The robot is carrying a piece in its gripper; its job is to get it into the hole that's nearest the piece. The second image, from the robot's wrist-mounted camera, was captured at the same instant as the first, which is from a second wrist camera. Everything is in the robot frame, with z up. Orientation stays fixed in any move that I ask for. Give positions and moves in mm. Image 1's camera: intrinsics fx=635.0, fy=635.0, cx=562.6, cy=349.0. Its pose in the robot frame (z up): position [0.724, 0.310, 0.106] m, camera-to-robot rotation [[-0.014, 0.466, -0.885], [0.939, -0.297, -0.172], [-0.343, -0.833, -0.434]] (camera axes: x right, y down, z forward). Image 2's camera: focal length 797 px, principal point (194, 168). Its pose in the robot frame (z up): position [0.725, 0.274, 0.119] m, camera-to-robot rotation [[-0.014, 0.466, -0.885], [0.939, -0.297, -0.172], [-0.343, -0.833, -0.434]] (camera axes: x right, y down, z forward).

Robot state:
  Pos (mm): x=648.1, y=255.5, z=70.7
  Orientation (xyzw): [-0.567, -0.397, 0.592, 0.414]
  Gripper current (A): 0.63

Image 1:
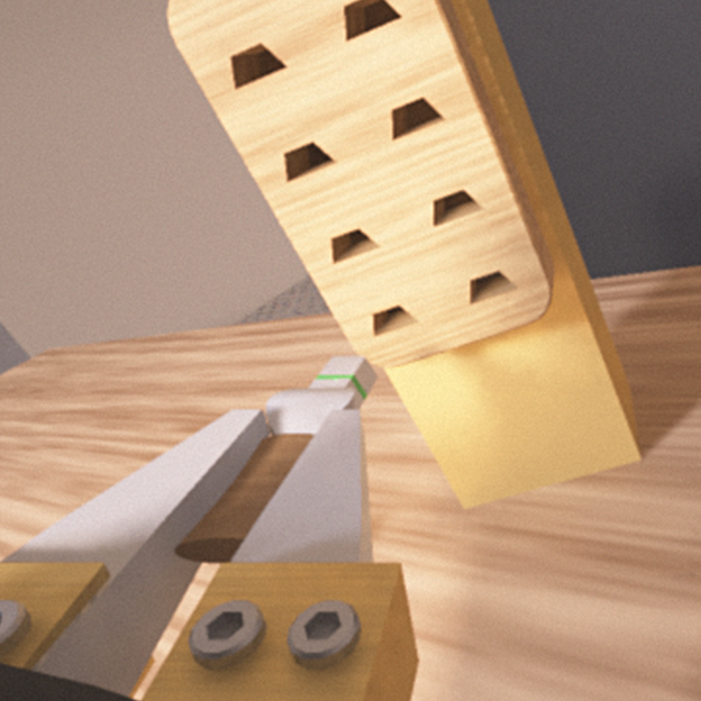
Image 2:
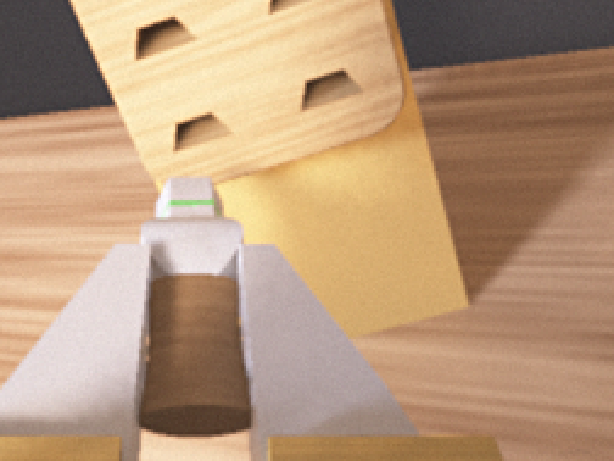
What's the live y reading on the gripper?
255.5
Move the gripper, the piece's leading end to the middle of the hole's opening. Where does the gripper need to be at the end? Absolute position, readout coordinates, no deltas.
x=624.1, y=255.7, z=68.6
